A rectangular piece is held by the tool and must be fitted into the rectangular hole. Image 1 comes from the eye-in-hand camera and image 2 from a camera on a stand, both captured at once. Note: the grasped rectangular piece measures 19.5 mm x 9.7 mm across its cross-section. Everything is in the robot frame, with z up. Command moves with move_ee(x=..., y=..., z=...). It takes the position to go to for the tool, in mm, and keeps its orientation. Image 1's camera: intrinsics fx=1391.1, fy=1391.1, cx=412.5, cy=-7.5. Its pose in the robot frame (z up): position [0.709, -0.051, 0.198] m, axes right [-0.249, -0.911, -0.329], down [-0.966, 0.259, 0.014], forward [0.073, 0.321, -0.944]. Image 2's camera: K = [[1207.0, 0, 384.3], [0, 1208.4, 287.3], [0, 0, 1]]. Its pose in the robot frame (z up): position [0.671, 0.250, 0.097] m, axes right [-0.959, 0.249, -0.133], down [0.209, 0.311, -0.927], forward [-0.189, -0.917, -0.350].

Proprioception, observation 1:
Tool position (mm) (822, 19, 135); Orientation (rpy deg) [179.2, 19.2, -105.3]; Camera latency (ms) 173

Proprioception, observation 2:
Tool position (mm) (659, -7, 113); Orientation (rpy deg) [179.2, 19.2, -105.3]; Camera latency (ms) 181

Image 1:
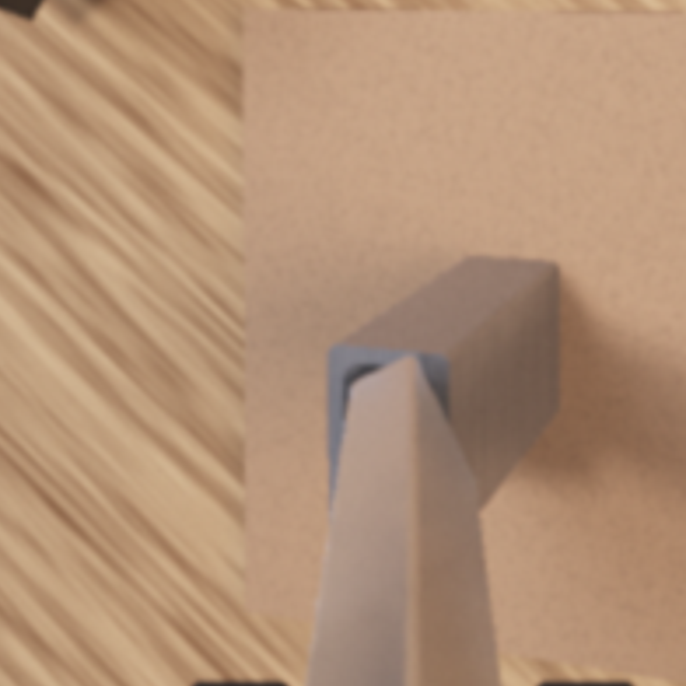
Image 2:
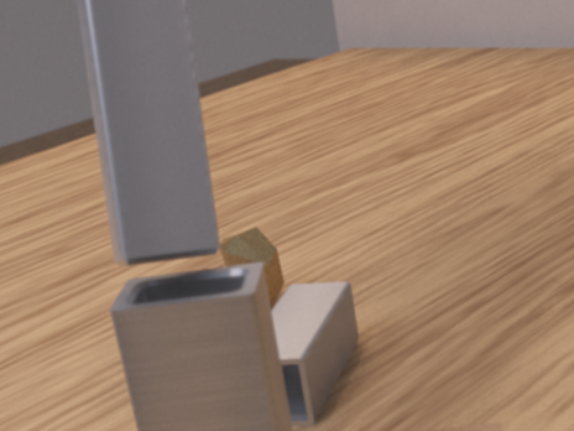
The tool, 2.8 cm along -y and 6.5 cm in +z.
move_ee(x=659, y=-35, z=178)
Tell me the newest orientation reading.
[179.2, 19.2, -105.3]
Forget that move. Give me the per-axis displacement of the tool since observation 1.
(-163, -26, -22)
